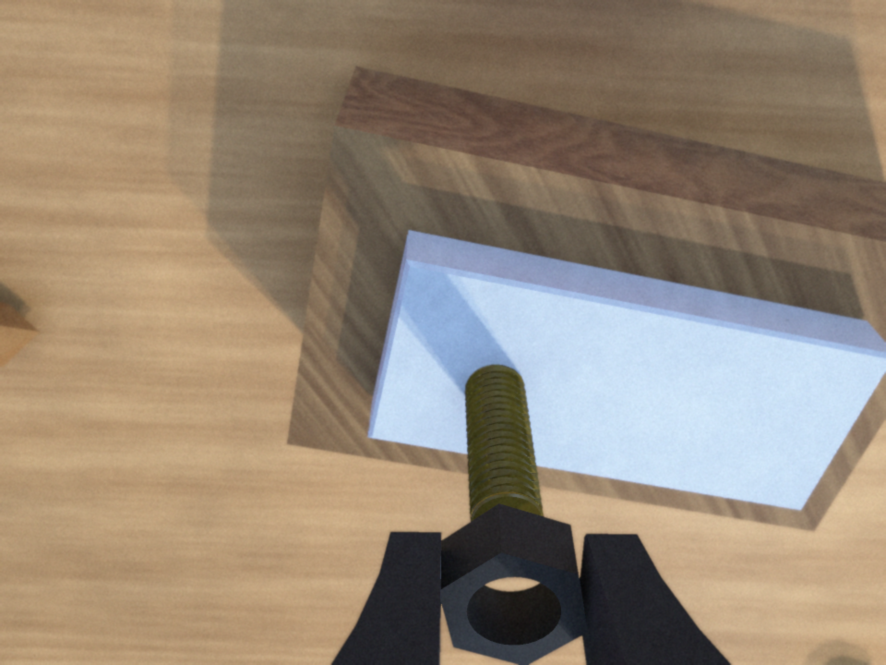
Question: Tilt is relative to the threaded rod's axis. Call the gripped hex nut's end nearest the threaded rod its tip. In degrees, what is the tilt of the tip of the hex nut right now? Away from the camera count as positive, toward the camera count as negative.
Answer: +4°
